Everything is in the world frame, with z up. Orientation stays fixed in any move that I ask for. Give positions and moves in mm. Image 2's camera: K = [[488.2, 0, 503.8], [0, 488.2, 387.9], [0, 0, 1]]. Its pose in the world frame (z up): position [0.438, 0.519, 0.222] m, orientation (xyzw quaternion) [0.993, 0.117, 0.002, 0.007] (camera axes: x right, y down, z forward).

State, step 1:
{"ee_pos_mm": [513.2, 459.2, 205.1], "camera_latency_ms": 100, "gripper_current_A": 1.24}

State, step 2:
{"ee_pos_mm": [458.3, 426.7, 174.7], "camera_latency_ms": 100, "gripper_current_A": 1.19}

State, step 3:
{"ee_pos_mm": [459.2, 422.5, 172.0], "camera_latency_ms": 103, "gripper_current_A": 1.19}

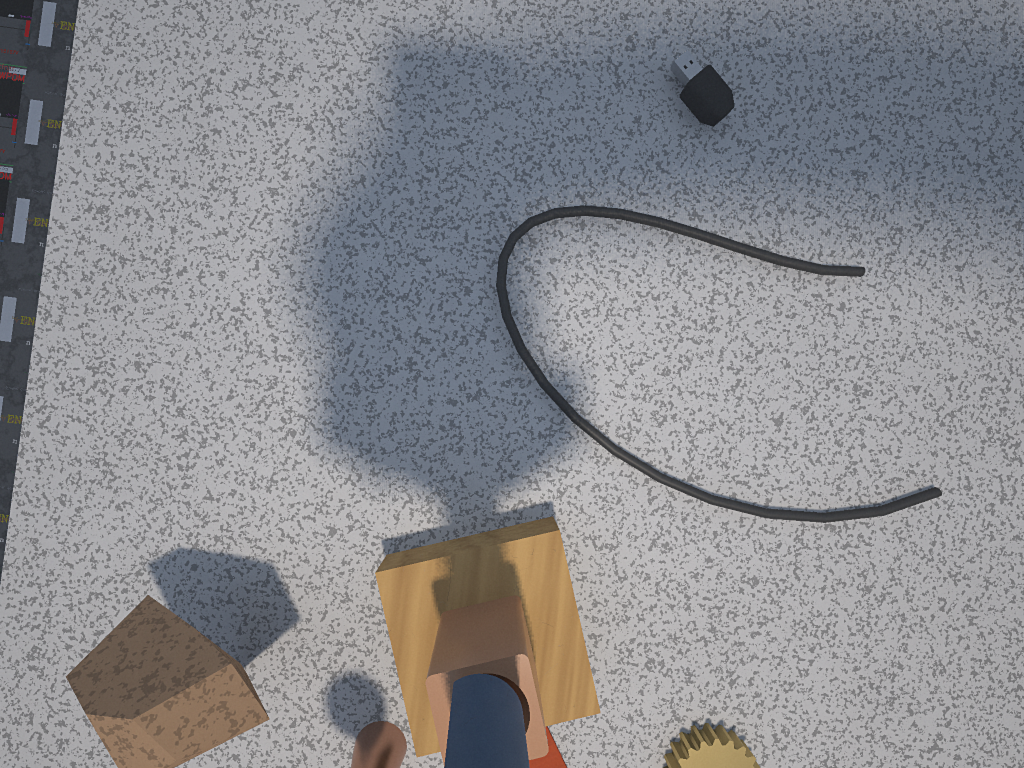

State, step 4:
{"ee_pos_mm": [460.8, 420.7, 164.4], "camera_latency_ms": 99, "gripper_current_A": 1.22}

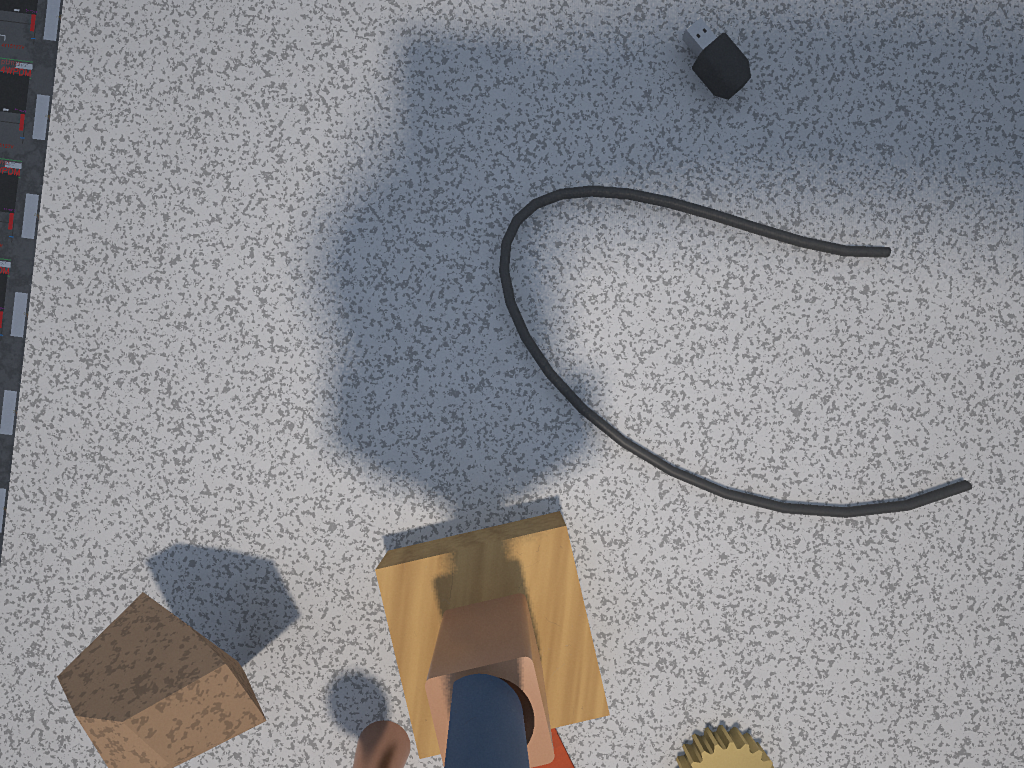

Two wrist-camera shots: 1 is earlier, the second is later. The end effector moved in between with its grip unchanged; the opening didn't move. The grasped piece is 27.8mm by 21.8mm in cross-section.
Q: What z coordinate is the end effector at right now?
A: 164.4
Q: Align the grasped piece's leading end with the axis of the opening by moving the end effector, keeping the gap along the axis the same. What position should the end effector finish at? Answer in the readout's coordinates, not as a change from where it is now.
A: [464.6, 419.3, 164.4]
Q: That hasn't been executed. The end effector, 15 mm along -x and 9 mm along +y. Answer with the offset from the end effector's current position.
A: [-15.0, 9.0, 0.0]
